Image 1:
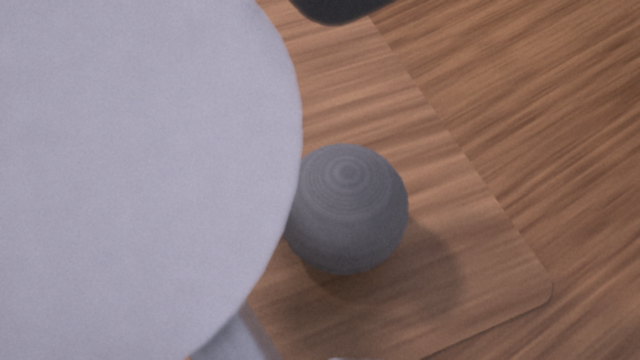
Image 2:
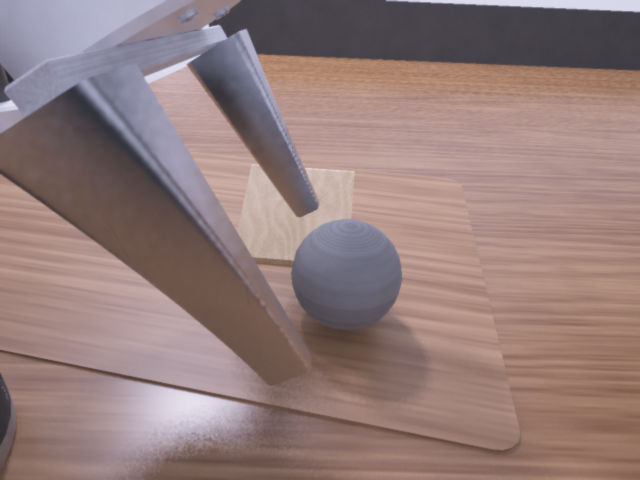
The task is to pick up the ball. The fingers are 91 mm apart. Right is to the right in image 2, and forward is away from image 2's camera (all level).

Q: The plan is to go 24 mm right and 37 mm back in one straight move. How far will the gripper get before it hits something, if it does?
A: About 22 mm
